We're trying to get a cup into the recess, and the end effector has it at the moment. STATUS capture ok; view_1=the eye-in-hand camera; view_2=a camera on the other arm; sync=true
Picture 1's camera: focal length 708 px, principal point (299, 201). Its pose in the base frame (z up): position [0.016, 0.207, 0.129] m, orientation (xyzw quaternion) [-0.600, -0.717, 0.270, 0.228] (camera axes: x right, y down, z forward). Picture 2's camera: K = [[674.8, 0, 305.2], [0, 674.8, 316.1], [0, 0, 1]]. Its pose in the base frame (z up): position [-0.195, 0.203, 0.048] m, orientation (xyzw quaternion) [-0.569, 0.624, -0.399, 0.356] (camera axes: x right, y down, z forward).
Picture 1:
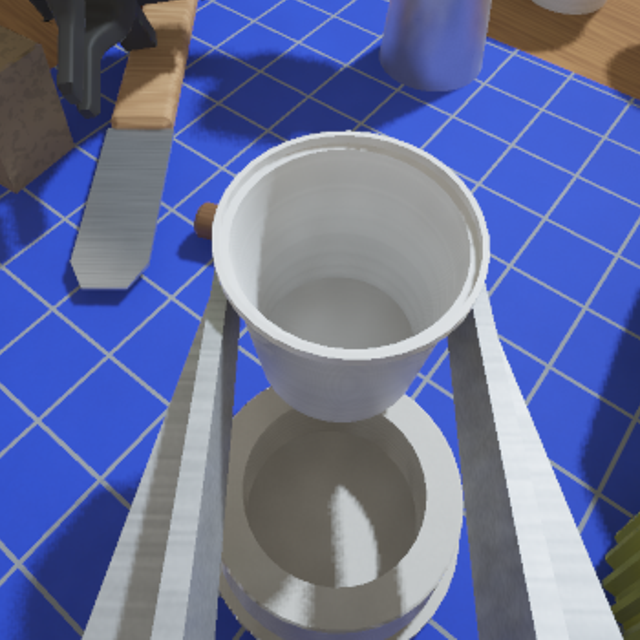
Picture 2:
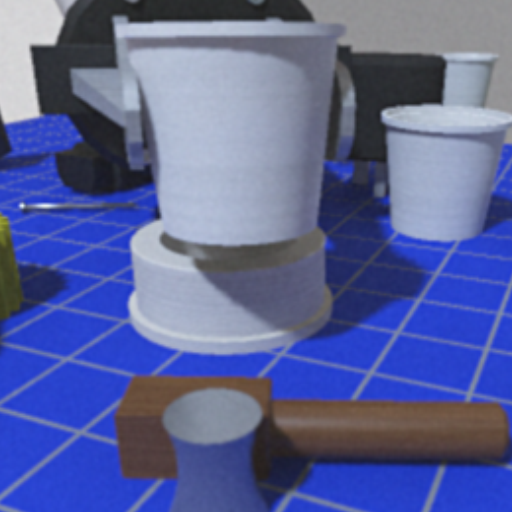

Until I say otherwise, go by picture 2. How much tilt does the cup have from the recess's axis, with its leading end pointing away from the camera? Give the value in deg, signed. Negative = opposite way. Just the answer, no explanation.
-4
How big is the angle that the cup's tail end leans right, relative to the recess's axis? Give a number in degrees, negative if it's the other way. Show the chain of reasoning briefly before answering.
Leading end at (241, 224)
30 mm back along its center line: (234, 74)
If it were straight, that would be at (236, 74)
The difference has a component of 1.3 px left
At about 5.17 px/mm, that's 1.3 / 5.17 = 0.3 mm
Its tail end leans asin(0.3 / 30) = 1° that way, so its leading end points right
Answer: -1
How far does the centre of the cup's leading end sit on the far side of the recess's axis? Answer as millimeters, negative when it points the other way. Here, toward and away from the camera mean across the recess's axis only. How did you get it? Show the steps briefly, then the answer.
Picture 2: leading end at (241, 224), recess at (229, 235)
Picture 1: leading end at (338, 343), recess at (334, 485)
Let g be the gap along the axis, d the offset away from picture 2's camera, and s the offset to the right in picture 2
s ≈ 2.8 mm
In picture 2 it looks 2.4 mm out along the axis: 0.95 g + 0.32 d = 2.4
In picture 1 it looks 26.2 mm out along the axis: 0.34 g - 0.94 d + 0.02 s = 26.2
Solving: g = 10.6 mm, d = -24.0 mm
Answer: -24.0
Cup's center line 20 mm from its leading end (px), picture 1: (343, 292)
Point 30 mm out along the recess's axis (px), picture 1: (341, 416)
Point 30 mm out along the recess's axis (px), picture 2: (224, 111)
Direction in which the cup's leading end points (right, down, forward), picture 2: [0.01, 0.93, 0.37]
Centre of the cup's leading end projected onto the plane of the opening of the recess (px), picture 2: (242, 270)
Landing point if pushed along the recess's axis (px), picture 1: (336, 369)
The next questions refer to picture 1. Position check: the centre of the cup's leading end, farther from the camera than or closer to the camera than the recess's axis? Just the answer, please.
Farther
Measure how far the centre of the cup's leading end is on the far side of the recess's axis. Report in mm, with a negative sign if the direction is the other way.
24.1
